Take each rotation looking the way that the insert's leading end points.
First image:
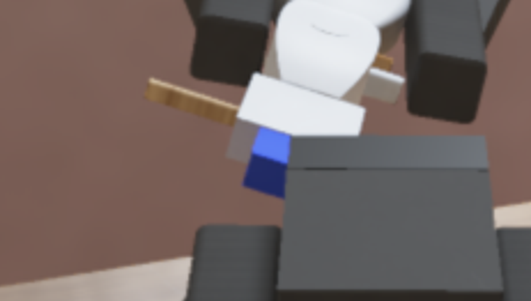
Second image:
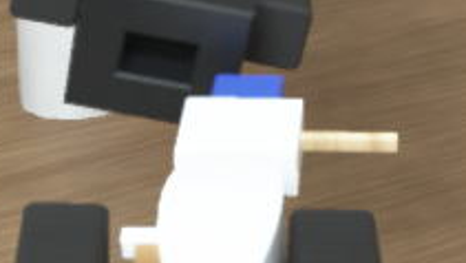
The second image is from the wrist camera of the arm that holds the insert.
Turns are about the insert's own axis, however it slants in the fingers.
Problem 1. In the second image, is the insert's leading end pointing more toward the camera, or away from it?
Away
